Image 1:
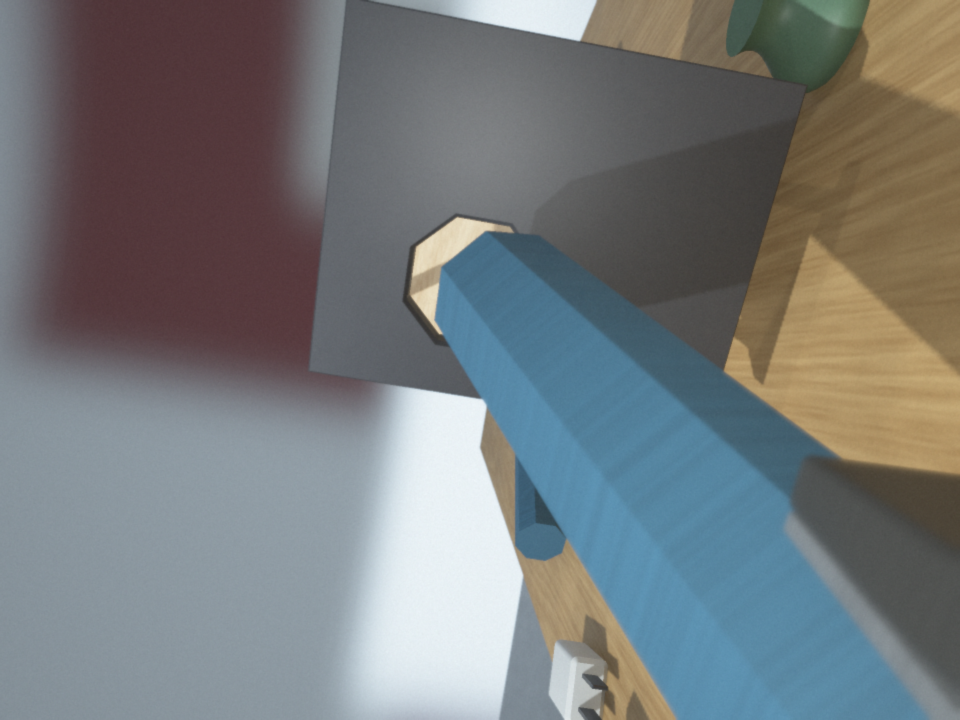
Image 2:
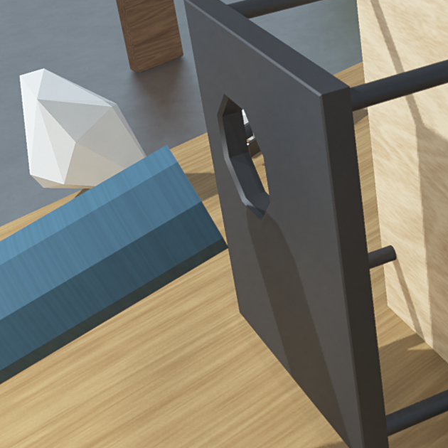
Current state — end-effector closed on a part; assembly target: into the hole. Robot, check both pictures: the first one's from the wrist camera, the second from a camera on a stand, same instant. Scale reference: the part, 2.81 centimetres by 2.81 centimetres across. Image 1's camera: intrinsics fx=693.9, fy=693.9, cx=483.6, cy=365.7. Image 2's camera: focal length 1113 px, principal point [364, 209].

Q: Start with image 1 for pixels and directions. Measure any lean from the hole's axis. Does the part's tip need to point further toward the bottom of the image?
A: Yes
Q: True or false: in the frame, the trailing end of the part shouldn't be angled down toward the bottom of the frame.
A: True
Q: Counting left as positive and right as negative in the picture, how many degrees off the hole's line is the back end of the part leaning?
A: -16°
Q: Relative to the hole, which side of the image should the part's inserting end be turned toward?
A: Right
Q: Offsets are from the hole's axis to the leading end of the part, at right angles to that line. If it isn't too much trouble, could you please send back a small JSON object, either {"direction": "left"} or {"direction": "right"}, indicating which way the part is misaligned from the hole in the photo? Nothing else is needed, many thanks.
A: {"direction": "right"}
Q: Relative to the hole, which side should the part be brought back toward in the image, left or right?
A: Left
